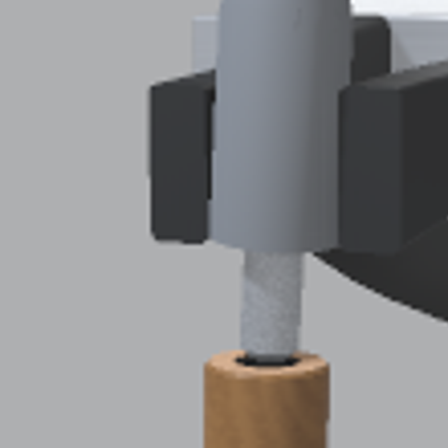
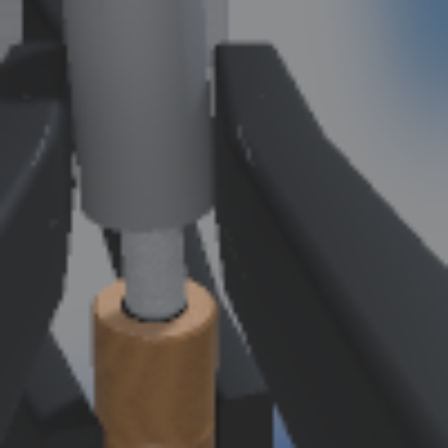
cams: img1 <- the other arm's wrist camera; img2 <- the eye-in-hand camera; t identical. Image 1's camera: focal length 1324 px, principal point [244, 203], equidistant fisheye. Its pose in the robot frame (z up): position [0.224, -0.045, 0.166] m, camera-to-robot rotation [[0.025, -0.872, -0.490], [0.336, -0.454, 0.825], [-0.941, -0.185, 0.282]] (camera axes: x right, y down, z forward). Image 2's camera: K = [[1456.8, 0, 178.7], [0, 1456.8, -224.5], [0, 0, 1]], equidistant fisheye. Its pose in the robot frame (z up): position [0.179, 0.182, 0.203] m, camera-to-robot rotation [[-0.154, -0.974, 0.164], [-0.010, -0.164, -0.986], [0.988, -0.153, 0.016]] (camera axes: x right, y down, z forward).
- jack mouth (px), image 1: [267, 361]
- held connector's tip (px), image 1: [268, 354]
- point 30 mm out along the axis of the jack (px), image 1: [271, 31]
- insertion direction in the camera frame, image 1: [-0.01, 1.00, 0.10]
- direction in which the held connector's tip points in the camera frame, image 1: [-0.05, 0.98, 0.18]
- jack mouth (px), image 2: [154, 305]
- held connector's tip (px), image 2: [157, 309]
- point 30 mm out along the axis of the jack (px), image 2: [152, 3]
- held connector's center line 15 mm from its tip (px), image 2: [145, 161]
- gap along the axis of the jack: 0.3 mm
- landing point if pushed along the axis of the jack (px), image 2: [157, 312]
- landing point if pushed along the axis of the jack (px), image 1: [268, 358]
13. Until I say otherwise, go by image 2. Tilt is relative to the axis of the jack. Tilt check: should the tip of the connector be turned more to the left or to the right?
left
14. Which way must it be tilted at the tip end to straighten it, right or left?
left
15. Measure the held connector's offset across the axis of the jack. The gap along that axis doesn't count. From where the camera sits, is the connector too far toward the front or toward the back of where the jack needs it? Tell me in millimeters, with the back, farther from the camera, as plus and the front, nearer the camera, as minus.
-1.3 mm
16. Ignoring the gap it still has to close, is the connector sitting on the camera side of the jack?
Yes
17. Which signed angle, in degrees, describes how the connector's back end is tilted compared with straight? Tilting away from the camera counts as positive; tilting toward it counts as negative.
+4°
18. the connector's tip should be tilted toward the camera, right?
no
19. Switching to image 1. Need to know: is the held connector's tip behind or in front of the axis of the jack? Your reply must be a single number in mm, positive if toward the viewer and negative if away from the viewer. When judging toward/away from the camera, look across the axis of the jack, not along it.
-1.3
